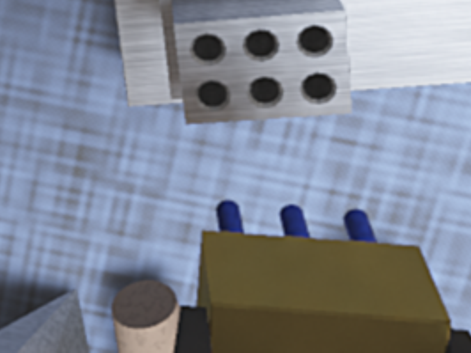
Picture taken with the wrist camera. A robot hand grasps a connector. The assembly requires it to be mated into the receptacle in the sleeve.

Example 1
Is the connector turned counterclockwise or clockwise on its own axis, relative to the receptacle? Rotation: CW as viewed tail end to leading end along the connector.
Clockwise
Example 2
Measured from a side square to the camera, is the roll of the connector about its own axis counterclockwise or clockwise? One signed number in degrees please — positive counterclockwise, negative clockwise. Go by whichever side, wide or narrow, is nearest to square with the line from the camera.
-17
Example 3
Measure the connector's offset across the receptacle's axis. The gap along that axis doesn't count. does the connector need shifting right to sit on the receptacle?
yes
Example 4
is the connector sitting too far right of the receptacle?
no
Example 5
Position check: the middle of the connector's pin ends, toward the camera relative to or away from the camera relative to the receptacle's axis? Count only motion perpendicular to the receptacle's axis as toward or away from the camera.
Away
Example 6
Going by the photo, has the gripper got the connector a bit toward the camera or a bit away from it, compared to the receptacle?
A bit away from the camera, 8.2 mm.
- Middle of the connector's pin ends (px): (288, 241)
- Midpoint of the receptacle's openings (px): (263, 69)
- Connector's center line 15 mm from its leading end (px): (310, 327)
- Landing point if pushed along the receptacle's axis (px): (260, 117)
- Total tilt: 1 degree
